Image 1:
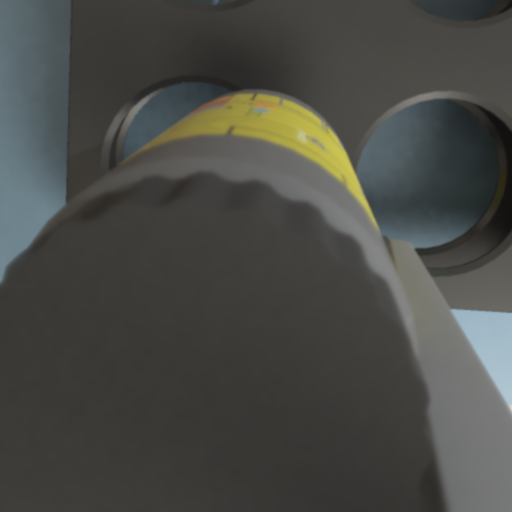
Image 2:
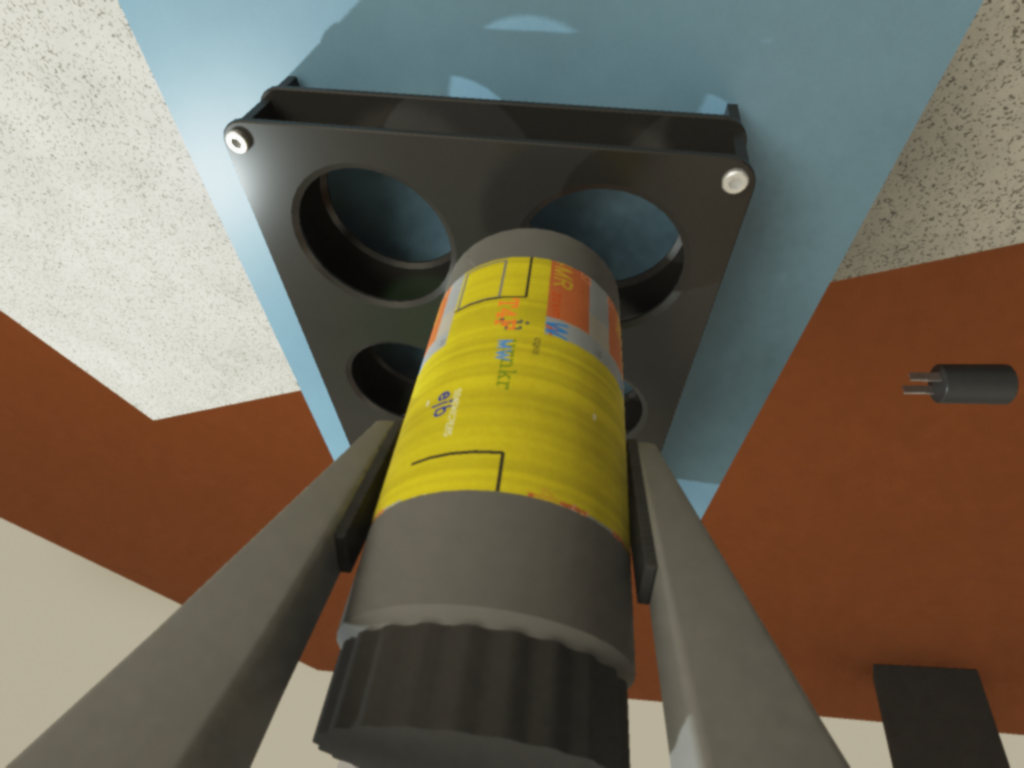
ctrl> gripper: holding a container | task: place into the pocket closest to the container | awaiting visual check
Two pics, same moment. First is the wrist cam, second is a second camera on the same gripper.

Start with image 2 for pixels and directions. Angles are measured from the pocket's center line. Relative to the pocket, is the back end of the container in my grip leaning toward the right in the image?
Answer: Yes
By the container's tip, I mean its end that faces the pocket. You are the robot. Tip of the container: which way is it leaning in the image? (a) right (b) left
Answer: b
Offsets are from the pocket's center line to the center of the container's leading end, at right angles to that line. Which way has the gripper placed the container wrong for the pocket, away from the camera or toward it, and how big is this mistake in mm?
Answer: Away from the camera, 1.6 mm.
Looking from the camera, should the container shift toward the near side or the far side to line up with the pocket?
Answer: Near side
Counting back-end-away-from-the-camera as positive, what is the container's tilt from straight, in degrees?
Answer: -4 degrees
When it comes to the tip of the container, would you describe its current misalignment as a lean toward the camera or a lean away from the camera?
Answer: Away
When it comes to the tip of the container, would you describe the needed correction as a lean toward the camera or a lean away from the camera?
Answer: Toward
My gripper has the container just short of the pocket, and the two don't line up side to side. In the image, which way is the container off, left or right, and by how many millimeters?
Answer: Left, 17.1 mm
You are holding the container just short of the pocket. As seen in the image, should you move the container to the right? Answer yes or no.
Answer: Yes
